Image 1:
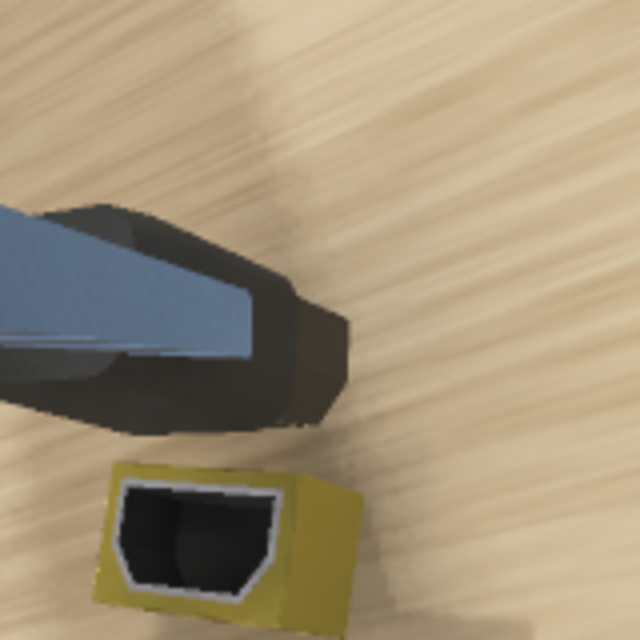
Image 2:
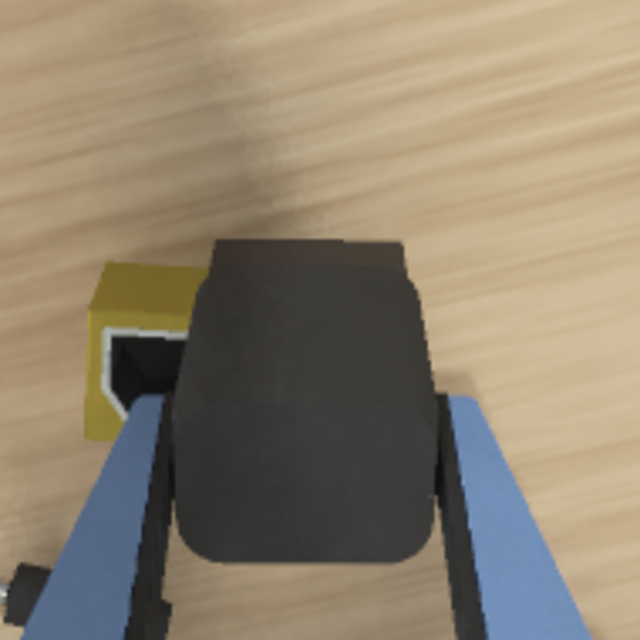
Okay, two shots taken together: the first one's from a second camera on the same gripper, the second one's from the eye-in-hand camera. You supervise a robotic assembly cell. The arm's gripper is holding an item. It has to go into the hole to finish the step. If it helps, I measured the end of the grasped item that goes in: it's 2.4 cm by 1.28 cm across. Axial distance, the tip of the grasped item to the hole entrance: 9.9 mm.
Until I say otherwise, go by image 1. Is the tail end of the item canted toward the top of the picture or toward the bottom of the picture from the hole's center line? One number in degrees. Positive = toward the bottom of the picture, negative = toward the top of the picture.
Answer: 2.0
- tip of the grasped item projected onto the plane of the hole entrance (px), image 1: (304, 395)
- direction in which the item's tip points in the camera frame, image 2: [0.01, -0.23, 0.97]

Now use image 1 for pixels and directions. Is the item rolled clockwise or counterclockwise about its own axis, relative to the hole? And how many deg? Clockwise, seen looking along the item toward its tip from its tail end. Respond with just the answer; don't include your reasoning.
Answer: counterclockwise, 3.8°

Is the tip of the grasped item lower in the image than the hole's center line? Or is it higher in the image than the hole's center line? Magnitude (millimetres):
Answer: higher, 22.6 mm
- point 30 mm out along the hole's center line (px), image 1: (47, 504)
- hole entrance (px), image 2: (196, 383)

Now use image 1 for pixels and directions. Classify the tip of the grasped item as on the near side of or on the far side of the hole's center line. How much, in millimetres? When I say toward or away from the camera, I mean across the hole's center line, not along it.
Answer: near side, 9.8 mm
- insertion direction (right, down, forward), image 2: [0.00, -0.20, 0.98]
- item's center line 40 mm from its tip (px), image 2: (305, 465)
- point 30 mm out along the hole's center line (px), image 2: (175, 509)
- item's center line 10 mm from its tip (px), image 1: (218, 362)
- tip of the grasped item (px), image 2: (308, 284)
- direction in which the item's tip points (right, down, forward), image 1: [0.61, 0.13, 0.78]
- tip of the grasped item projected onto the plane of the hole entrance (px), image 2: (308, 255)
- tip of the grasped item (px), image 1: (263, 378)
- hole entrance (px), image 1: (191, 539)

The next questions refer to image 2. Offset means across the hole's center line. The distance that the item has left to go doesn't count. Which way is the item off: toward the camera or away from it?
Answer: Toward the camera, 20.5 mm.

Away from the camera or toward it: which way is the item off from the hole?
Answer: toward

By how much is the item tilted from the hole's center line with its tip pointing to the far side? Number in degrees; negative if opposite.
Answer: -2.0
